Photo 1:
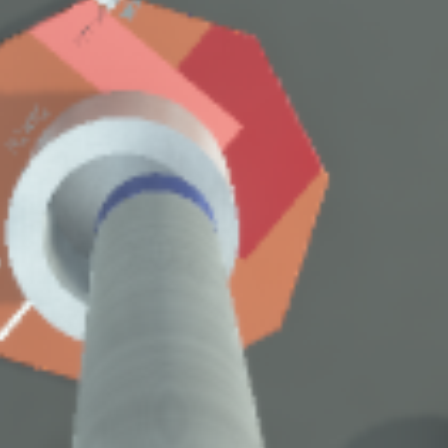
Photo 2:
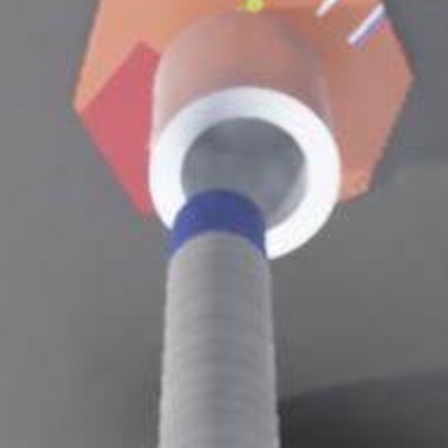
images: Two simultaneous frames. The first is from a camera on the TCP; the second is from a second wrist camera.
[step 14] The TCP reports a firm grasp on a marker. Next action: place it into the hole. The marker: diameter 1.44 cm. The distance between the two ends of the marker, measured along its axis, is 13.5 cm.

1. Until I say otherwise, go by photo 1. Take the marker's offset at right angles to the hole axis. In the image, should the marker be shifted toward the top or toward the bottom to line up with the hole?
Toward the bottom
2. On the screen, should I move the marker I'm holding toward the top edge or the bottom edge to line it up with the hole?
bottom
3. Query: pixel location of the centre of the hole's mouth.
(122, 233)
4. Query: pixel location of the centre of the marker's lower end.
(155, 232)
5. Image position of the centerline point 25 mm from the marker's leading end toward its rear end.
(157, 275)
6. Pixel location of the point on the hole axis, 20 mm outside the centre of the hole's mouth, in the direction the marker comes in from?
(119, 266)
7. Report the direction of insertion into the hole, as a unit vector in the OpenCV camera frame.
[-0.02, -0.14, 0.99]
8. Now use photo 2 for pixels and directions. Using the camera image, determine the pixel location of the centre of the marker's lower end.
(218, 229)
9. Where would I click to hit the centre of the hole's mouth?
(244, 178)
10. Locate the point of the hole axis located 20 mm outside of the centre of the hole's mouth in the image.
(248, 244)
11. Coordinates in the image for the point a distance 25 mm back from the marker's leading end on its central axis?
(218, 321)
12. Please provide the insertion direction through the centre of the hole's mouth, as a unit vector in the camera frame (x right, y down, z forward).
[-0.02, -0.67, 0.74]
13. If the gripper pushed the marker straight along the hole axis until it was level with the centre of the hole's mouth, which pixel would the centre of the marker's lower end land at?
(218, 191)
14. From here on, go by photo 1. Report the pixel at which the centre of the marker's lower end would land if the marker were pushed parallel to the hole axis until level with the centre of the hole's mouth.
(155, 215)
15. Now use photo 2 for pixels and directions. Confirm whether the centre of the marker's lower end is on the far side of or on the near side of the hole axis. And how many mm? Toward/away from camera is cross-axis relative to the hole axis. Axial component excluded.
2.2 mm to the far side
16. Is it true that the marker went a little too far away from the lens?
Yes
